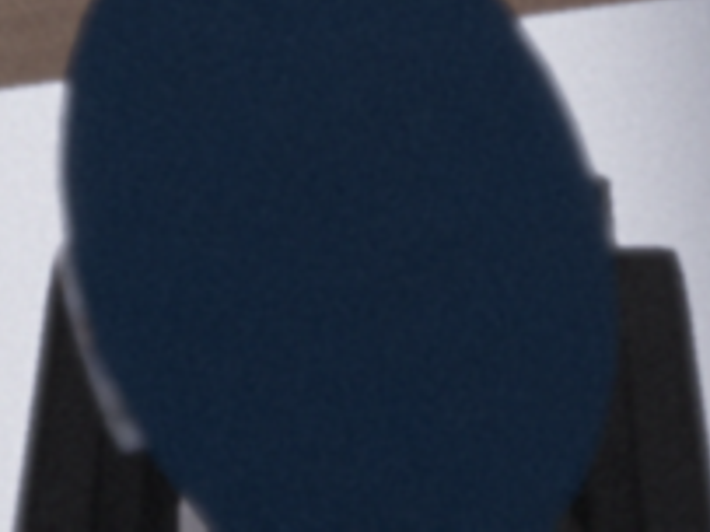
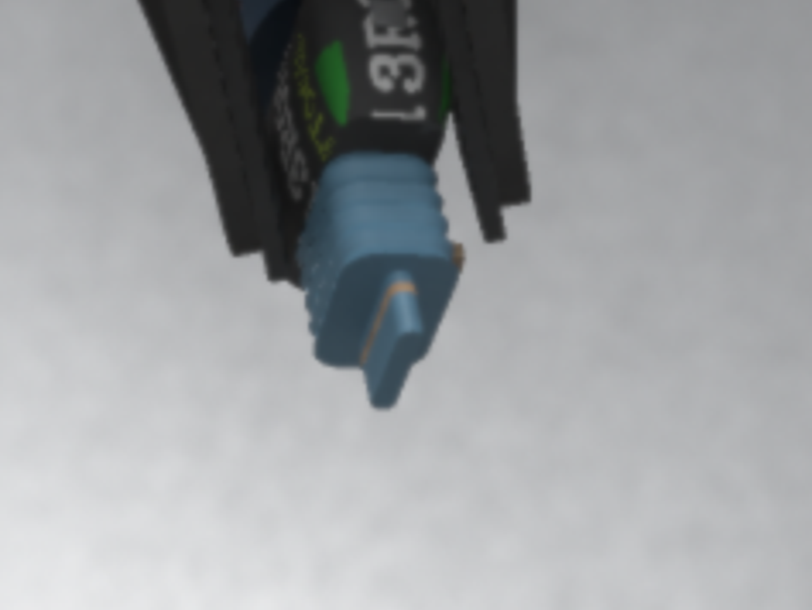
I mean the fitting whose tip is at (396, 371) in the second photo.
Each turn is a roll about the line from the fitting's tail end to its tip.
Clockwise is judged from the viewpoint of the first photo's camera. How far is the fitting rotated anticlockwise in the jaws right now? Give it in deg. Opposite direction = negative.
21

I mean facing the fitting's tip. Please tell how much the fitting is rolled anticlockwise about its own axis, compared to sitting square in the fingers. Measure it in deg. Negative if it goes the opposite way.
-21

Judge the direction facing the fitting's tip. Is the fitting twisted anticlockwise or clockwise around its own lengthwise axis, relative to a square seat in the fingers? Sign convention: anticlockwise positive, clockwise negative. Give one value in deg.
-21

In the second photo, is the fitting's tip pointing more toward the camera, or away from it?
Toward
